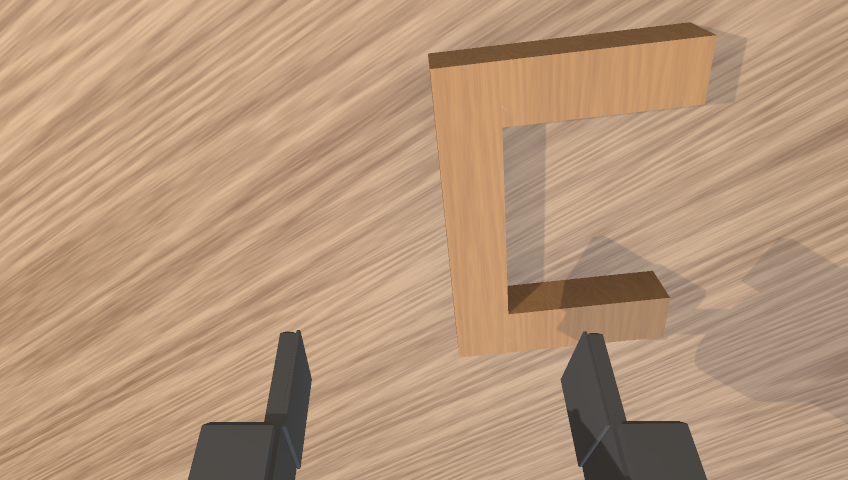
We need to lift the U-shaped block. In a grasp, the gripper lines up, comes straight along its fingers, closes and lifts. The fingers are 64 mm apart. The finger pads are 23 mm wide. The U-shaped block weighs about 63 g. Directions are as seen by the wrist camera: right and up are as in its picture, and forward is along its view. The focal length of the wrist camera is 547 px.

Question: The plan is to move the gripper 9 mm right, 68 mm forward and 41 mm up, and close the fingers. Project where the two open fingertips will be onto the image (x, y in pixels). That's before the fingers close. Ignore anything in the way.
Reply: (371, 203) and (545, 206)

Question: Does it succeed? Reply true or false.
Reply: true

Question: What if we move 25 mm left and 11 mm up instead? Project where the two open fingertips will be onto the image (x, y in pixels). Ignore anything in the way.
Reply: (202, 308) and (469, 309)

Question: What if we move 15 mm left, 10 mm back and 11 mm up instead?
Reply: (227, 316) and (514, 318)

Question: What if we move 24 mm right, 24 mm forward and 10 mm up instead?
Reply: (410, 304) and (632, 305)

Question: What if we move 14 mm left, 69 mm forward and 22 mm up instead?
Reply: (308, 256) and (483, 258)

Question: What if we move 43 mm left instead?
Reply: (127, 355) and (395, 356)

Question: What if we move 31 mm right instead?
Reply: (435, 355) and (696, 356)

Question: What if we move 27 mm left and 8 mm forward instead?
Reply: (206, 349) and (457, 349)

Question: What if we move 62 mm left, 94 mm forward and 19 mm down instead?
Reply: (205, 353) and (361, 353)
